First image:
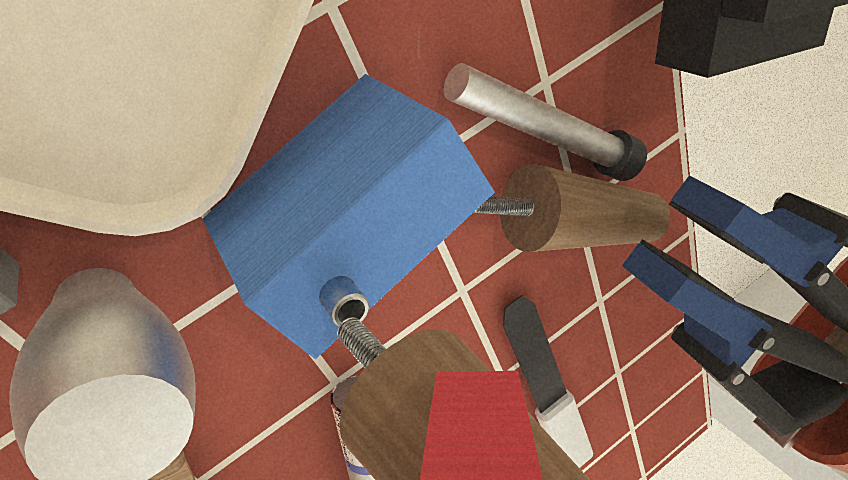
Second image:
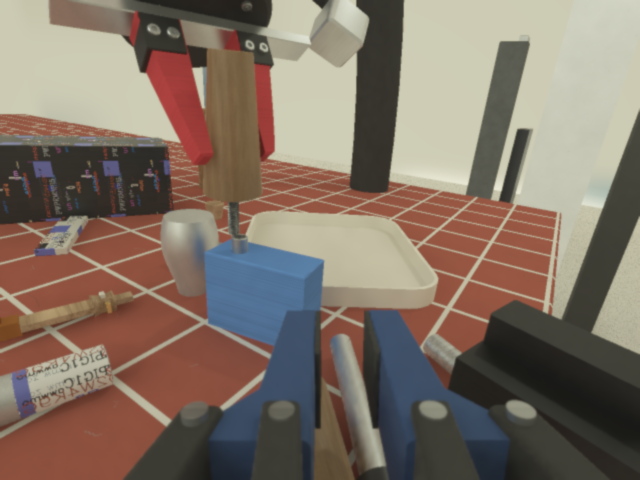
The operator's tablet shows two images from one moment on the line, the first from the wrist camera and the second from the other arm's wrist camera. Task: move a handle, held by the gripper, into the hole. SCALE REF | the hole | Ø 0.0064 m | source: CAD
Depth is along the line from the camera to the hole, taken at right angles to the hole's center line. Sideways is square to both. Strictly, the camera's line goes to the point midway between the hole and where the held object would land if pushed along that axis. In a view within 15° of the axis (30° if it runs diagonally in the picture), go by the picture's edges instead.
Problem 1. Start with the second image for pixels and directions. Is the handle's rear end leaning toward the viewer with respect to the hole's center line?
yes

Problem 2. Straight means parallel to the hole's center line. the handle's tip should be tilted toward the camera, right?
yes

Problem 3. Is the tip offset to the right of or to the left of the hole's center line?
left

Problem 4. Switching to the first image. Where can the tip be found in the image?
(348, 328)

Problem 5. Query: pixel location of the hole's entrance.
(351, 311)

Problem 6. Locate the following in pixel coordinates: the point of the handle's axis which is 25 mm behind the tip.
(411, 399)

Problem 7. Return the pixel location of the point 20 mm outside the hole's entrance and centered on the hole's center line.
(391, 365)

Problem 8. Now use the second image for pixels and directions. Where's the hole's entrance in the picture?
(239, 236)

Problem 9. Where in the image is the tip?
(233, 233)

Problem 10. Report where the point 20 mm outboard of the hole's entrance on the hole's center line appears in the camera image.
(239, 200)

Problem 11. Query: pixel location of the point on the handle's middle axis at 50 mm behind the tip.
(232, 138)

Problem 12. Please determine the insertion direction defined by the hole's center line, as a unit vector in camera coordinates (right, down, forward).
[-0.07, 0.93, 0.37]

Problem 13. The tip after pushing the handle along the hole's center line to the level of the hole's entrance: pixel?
(234, 236)

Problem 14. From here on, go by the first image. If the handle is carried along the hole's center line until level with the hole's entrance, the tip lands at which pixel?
(345, 323)
